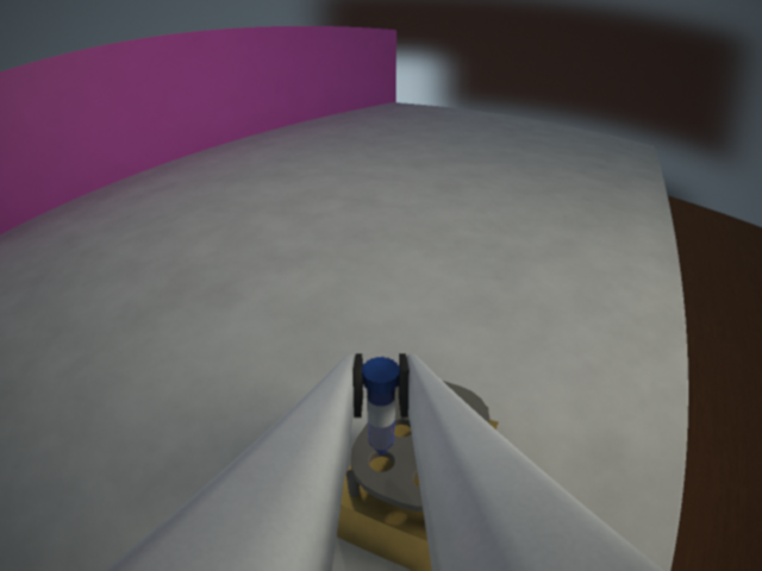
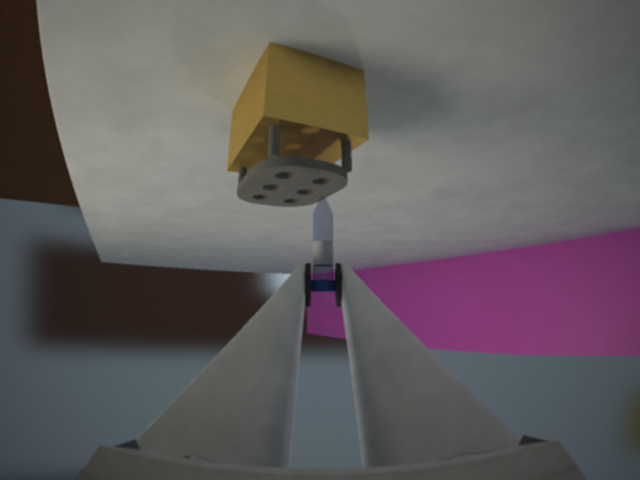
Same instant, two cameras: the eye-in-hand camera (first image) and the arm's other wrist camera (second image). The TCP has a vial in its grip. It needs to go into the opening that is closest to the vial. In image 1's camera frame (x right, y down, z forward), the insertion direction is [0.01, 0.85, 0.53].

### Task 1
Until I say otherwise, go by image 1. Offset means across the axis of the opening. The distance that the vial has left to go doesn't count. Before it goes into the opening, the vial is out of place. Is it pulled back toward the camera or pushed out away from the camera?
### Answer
Pulled back
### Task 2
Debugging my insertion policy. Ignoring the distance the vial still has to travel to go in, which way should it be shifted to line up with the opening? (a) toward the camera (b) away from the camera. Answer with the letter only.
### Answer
b
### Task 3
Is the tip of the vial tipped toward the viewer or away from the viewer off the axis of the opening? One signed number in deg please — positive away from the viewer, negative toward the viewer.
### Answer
0
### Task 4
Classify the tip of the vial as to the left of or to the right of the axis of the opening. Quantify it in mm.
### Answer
0.1 mm left
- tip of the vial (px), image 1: [381, 452]
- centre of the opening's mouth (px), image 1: [381, 460]
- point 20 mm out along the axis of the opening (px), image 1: [381, 430]
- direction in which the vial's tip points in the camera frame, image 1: [0.00, 0.84, 0.54]
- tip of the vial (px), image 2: [322, 197]
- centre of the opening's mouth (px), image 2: [322, 181]
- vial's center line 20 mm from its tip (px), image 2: [323, 238]
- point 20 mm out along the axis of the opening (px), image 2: [323, 221]
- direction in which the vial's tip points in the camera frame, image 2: [0.00, -0.99, 0.17]
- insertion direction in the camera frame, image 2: [0.00, -0.99, 0.17]
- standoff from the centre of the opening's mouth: 8.3 mm
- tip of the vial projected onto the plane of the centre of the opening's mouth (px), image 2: [322, 180]
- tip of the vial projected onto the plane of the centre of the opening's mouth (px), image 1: [381, 464]
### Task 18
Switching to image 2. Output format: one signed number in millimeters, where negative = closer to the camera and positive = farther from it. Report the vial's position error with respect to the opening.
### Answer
-1.7
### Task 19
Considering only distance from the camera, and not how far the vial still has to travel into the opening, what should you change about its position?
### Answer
Move it farther from the camera
